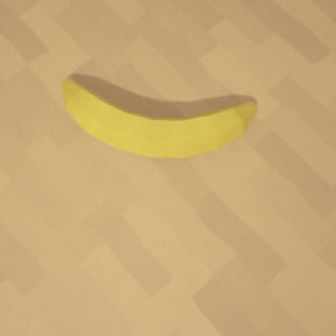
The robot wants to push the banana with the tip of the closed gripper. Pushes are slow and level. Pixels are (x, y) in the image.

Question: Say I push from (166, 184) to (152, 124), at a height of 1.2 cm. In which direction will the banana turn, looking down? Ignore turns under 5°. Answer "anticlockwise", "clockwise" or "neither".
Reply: neither
